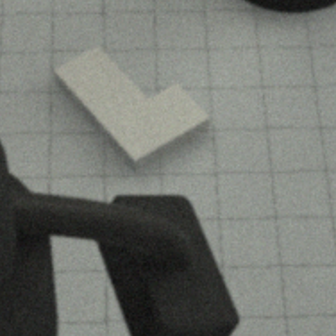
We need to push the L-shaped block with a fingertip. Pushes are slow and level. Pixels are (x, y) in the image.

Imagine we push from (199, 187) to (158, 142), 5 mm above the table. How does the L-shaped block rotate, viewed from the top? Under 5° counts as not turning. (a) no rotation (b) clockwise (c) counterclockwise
a
